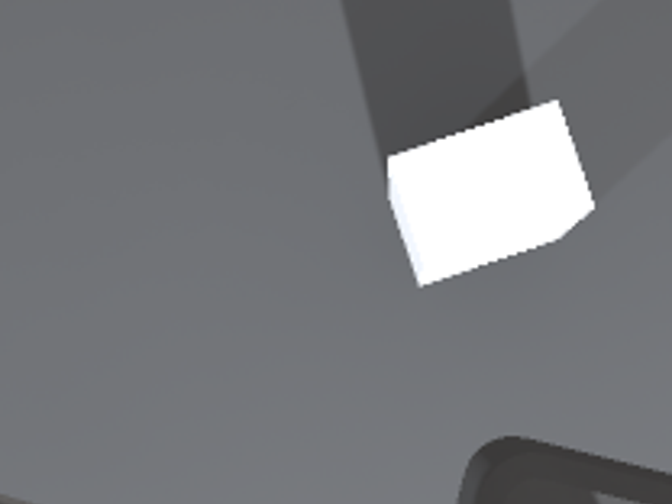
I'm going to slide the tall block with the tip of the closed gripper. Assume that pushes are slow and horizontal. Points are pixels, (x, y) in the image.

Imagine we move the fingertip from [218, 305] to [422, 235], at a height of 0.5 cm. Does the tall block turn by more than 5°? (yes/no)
no
